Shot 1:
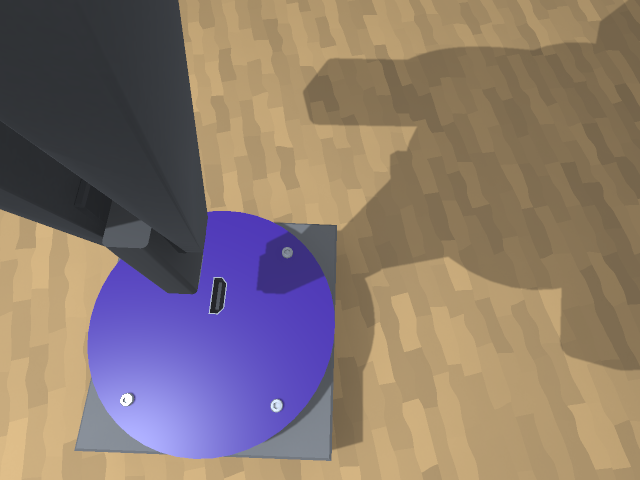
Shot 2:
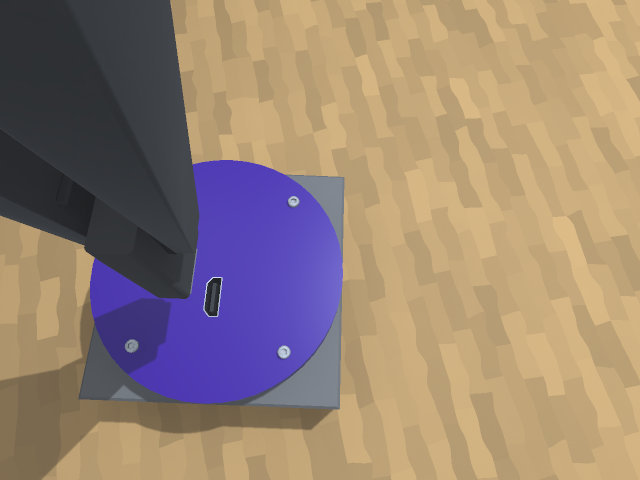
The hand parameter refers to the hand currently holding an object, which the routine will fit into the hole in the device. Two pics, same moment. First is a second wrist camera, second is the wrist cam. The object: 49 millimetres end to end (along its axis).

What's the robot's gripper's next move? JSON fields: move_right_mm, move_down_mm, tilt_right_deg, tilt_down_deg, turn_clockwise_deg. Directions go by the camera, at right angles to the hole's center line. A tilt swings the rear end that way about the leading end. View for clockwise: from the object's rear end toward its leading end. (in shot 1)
{"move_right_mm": 0.0, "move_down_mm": 0.1, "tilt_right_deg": 0, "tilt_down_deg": 0, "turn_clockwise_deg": 0}
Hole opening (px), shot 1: (218, 295)
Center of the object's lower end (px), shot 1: (194, 269)
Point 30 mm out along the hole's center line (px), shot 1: (199, 274)
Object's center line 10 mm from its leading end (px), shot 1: (185, 259)
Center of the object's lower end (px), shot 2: (187, 271)
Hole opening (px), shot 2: (212, 296)
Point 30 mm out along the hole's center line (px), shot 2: (192, 276)
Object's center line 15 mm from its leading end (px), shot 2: (171, 256)
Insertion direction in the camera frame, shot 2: [-0.02, 0.34, 0.94]
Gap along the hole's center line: 36 mm
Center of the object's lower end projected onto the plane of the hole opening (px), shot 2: (212, 296)
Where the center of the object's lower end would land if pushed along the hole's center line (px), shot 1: (218, 295)

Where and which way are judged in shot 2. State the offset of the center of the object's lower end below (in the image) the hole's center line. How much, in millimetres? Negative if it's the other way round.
0
